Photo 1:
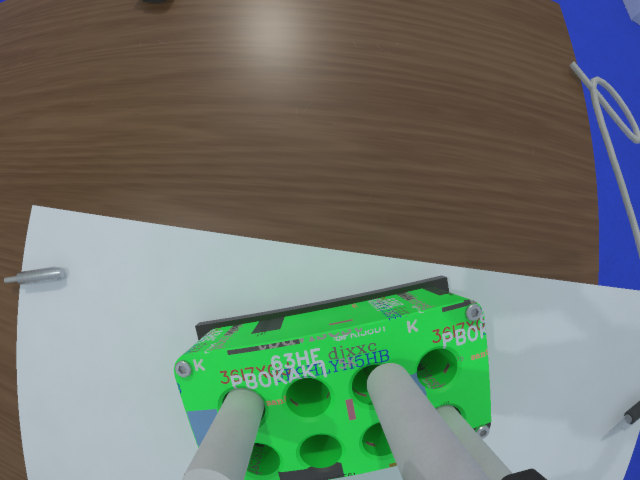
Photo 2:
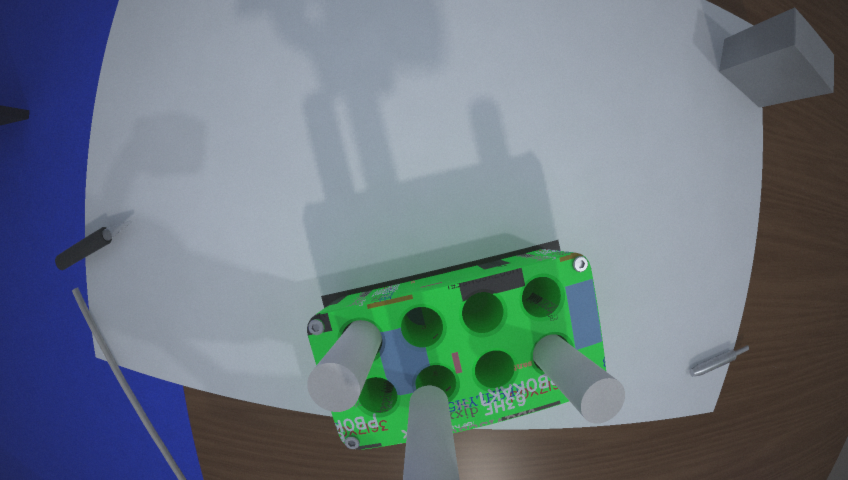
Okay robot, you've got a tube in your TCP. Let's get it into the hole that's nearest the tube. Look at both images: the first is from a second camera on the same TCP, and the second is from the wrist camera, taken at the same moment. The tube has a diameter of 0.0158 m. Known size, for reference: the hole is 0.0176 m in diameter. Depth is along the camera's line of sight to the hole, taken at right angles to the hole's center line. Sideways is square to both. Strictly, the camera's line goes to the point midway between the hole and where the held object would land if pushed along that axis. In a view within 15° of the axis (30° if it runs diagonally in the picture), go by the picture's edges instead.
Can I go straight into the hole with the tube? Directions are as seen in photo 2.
No. Shift the tube 3.3 mm to the right and 4.6 mm toward the viewer. Then push it straight in.
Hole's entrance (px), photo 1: (374, 386)
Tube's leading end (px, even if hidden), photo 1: (387, 382)
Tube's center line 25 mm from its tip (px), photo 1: (404, 412)
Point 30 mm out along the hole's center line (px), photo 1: (391, 423)
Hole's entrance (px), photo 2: (436, 385)
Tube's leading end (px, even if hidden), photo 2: (428, 401)
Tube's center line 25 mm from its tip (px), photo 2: (429, 430)
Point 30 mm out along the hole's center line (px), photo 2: (438, 415)
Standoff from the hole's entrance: 7.2 mm
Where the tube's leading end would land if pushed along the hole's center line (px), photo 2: (428, 395)
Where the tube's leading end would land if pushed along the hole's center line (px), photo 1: (383, 375)
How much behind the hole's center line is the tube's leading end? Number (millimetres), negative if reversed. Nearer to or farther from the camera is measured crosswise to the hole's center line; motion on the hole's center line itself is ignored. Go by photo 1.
-2.7
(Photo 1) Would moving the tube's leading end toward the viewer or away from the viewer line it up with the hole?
Away
